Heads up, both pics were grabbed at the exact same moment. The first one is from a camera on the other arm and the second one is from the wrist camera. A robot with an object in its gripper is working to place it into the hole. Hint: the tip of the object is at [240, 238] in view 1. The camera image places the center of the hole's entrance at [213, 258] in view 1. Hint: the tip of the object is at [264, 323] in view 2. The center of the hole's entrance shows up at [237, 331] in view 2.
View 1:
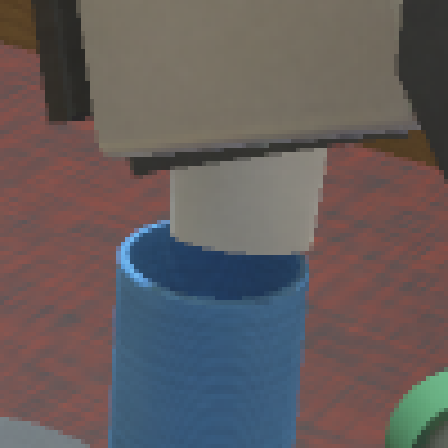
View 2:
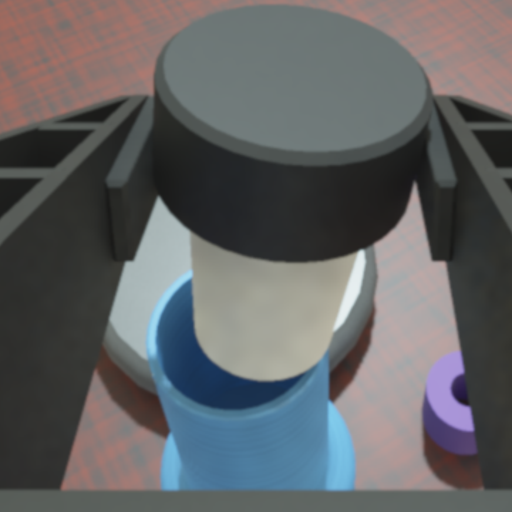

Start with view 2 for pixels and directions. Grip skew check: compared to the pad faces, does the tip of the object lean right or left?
Left
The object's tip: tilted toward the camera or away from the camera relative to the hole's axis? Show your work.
Tip at [264, 323]
30 mm back along its center line: [285, 157]
If it were straight, that would be at [250, 194]
The difference has a component of 36.7 px away from the camera
At about 6.68 px/mm, that's 36.7 / 6.68 = 5.5 mm
Its top leans asin(5.5 / 30) = 11° that way, so its tip points toward the camera
Answer: Toward
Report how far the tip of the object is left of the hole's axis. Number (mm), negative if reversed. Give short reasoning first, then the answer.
Tip at [264, 323], hole at [237, 331]
Gap along the axis ≈ 2.5 mm
Pushed straight in, it lands at [264, 332]
Its miss has a component of 27.0 px right
Scale that way ≈ 7.06 px/mm
Offset = 27.0 / 7.06 = 3.8 mm
Answer: -3.8
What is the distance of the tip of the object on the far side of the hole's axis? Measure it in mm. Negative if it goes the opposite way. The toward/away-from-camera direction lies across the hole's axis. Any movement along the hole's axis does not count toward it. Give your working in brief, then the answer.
View 2: tip at [264, 323], hole at [237, 331]
View 1: tip at [240, 238], hole at [213, 258]
Let g be the gap along the axis, d the offset away from view 2's camera, and s the offset to the right in view 2
s ≈ 3.8 mm
In view 2 it looks 0.4 mm out along the axis: 0.48 g + 0.88 d - 0.03 s = 0.4
In view 1 it looks 3.1 mm out along the axis: 0.9 g + 0.34 d + 0.28 s = 3.1
Solving: g = 2.6 mm, d = -0.8 mm
Answer: -0.8
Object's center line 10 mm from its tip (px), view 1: [246, 166]
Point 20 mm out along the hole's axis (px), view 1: [223, 124]
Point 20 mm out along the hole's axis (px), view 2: [225, 253]
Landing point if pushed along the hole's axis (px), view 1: [239, 255]
